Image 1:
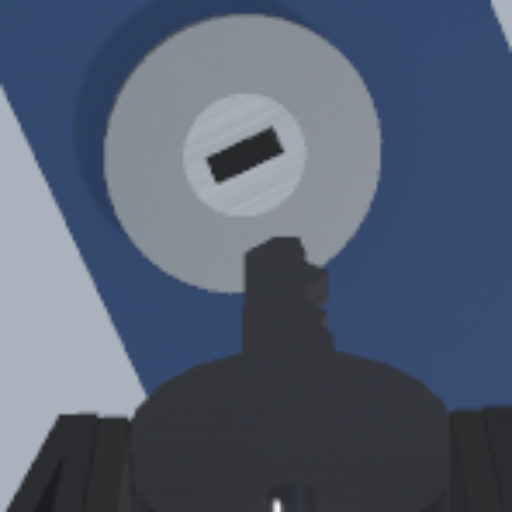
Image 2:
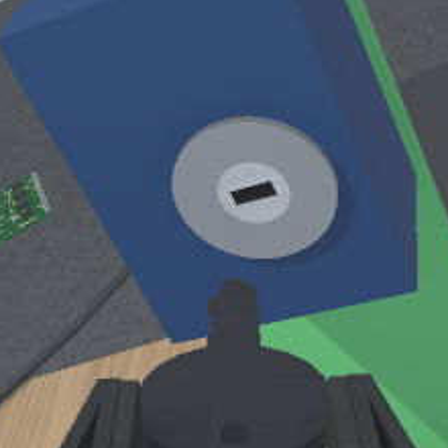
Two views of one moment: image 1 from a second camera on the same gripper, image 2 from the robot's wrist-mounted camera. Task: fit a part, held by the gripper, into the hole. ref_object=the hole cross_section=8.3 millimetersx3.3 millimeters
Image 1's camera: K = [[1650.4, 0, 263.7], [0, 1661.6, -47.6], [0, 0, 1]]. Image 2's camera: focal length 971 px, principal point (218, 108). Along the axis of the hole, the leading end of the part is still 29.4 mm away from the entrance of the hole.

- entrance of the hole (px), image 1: (244, 155)
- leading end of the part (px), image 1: (286, 249)
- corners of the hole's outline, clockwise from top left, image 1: (204, 158), (272, 125), (284, 152), (217, 184)
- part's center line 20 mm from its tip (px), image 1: (289, 366)
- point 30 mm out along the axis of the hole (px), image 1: (292, 220)
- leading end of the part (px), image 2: (231, 286)
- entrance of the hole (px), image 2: (253, 193)
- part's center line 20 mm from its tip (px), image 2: (233, 354)
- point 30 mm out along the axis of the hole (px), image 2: (228, 301)
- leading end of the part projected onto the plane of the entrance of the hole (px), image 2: (256, 180)
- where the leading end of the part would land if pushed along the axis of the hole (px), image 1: (241, 181)
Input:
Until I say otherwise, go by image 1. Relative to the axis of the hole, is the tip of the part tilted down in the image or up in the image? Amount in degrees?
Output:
13.1 degrees up
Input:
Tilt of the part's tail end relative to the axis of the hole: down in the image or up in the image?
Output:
down
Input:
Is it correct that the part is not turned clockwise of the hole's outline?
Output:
No
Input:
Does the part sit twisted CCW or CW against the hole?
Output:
It sits twisted 21.6° CW.
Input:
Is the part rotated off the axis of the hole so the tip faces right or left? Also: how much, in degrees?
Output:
9.0 degrees right
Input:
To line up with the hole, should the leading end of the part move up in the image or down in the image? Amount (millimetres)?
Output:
2.9 mm up
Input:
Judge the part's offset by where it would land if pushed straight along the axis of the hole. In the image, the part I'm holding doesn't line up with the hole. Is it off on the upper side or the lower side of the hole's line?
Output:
lower
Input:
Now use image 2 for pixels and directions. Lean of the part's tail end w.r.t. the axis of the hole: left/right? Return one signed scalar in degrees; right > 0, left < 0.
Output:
6.7
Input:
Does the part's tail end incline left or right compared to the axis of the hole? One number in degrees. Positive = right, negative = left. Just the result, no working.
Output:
6.7
